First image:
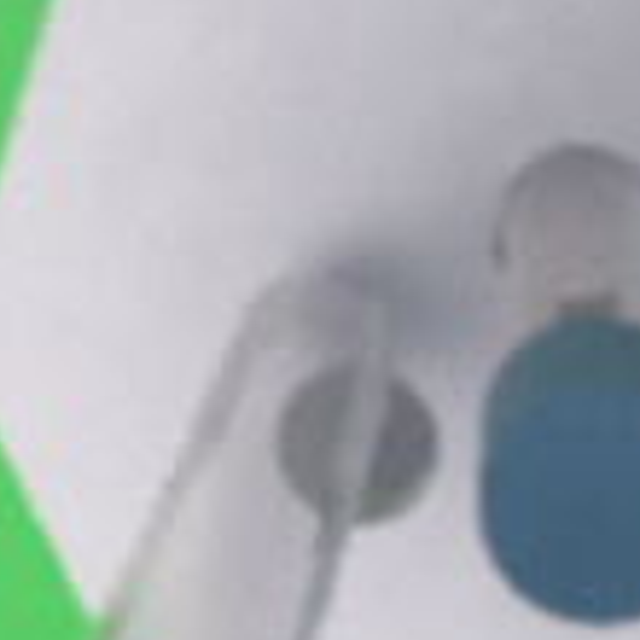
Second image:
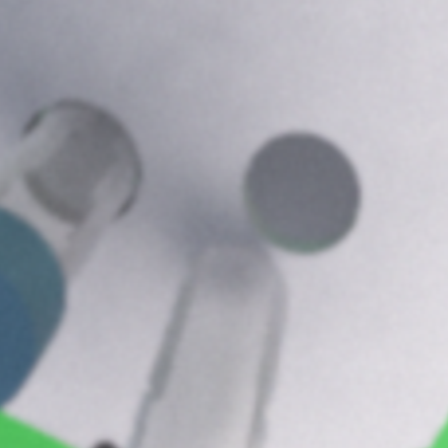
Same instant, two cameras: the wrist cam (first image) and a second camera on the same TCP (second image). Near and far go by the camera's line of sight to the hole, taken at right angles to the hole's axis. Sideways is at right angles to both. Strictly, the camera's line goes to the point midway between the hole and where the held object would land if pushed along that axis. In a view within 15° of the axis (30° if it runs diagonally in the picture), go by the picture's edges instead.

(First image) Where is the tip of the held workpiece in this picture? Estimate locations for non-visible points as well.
[318, 346]
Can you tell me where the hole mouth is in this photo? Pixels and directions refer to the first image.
[358, 447]
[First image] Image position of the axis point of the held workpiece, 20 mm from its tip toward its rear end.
[279, 451]
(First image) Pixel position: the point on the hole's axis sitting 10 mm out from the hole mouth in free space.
[349, 500]
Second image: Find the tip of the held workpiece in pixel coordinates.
[235, 294]
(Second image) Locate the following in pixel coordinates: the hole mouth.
[302, 194]
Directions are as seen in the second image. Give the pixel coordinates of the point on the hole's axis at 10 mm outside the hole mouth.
[294, 222]
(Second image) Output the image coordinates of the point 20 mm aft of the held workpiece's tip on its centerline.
[215, 376]
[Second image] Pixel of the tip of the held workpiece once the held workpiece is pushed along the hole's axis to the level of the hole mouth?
[244, 270]
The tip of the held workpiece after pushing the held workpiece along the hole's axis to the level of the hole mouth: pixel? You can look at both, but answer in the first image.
[327, 311]
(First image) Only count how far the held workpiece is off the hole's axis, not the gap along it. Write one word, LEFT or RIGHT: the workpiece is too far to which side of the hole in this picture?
LEFT
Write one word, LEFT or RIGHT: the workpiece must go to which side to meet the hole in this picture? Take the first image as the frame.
RIGHT
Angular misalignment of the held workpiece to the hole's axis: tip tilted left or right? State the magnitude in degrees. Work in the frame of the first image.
2° right
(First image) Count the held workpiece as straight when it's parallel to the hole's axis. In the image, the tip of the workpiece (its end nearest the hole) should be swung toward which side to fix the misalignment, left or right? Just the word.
left
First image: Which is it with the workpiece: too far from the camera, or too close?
Too close to the camera, 8.2 mm.
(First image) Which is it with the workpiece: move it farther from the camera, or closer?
Move it farther from the camera, 8.2 mm.
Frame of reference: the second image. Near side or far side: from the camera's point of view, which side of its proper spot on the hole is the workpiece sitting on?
Far side
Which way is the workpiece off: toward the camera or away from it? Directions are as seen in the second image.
Away from the camera, 8.4 mm.
